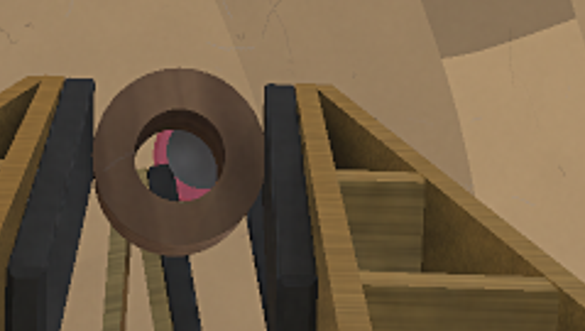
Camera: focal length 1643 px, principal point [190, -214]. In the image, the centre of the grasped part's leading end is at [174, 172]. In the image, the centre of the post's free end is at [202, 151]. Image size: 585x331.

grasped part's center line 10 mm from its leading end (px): [179, 155]
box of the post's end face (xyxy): [166, 114, 238, 188]
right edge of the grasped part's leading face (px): [255, 173]
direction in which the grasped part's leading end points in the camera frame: [-0.05, 0.35, 0.93]
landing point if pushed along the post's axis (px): [175, 172]
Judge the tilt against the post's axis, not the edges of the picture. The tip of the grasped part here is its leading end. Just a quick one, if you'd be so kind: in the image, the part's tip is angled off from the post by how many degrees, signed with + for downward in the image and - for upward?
+8°
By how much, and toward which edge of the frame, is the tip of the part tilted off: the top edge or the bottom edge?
8° toward the bottom edge
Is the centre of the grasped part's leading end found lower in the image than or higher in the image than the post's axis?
lower
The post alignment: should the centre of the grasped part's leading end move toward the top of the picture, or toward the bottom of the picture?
up
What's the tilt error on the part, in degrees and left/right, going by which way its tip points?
3° left
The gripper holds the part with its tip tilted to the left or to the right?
The tip is tilted to the left.
